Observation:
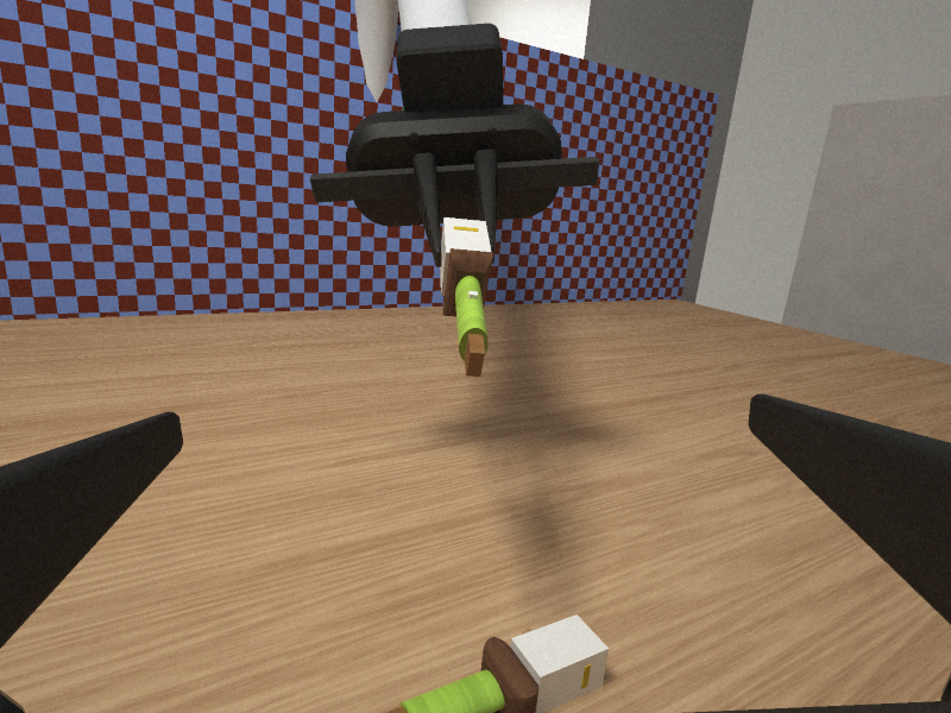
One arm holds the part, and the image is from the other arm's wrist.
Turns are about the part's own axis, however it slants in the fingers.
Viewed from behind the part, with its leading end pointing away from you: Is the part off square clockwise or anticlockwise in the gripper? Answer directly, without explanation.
anticlockwise
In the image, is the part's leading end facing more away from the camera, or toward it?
toward
